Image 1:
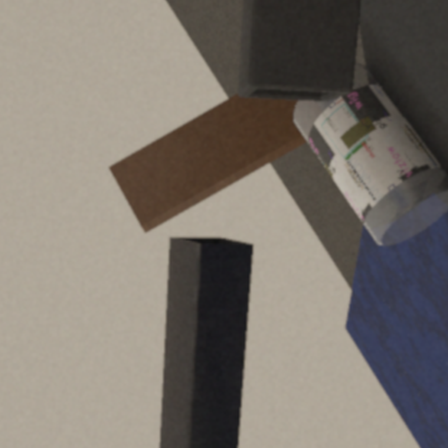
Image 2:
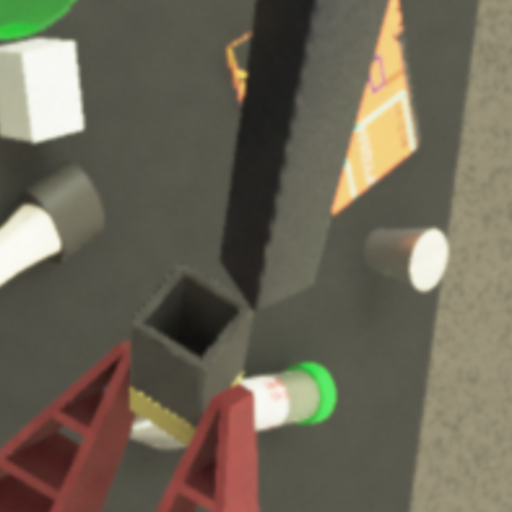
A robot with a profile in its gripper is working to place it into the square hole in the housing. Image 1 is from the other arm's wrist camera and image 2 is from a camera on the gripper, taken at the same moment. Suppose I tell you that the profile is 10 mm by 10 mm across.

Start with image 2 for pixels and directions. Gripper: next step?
Roll the profile 26° anticlockwise, as seen from its back end. Shift the profile 9.9 mm to the left and 4.2 mm further from the camera. Then slide it straight in.
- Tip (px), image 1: (211, 240)
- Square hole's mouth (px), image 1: (291, 95)
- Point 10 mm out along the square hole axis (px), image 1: (286, 164)
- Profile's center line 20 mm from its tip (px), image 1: (203, 364)
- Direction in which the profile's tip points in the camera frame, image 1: [0.06, -0.97, -0.22]
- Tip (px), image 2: (266, 270)
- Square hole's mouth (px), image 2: (192, 314)
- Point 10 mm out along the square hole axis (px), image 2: (195, 280)
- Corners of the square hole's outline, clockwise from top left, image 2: (183, 273), (240, 308), (201, 357), (144, 320)
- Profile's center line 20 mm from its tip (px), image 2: (283, 186)
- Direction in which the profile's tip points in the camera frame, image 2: [-0.04, 0.42, 0.91]
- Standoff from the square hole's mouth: 22.0 mm
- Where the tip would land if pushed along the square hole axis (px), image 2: (252, 346)
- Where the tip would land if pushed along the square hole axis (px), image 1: (218, 91)

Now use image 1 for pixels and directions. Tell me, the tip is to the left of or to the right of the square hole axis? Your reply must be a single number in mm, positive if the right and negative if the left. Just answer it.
-10.8

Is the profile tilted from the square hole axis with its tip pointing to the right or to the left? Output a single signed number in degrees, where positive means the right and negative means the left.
1
